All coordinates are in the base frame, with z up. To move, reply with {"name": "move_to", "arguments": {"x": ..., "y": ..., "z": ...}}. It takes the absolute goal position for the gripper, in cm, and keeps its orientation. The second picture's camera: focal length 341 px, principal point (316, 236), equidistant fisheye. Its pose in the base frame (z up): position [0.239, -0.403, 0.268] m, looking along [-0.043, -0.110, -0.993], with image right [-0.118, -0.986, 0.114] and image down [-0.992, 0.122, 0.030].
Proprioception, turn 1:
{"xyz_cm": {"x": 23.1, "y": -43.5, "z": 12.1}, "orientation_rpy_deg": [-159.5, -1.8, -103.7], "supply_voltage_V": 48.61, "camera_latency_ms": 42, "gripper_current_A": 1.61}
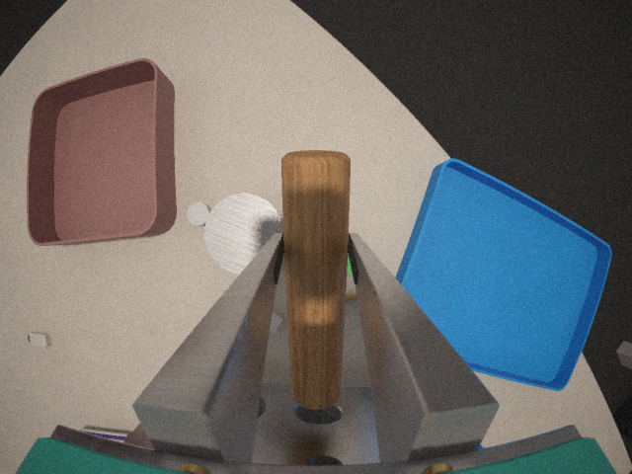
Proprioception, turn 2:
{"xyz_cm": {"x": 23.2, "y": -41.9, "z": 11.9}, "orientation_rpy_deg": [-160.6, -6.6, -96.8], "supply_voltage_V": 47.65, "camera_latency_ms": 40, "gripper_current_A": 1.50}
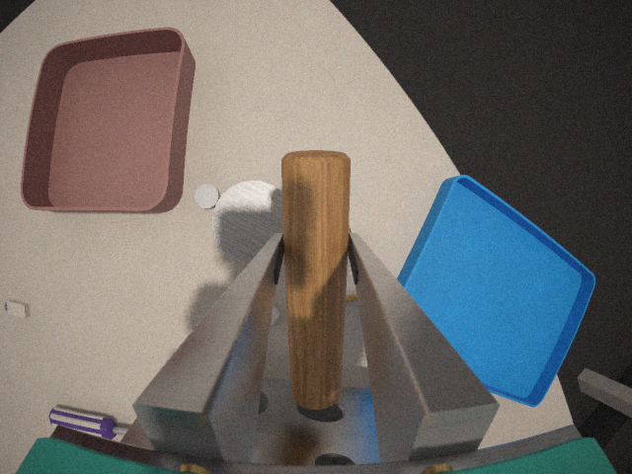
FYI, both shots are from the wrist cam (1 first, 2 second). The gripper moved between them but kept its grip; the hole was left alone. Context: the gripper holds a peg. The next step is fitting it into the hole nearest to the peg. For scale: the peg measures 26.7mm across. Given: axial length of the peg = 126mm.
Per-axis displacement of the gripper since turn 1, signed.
{"x": 0.1, "y": 1.6, "z": -0.2}

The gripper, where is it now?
{"x": 23.2, "y": -41.9, "z": 11.9}
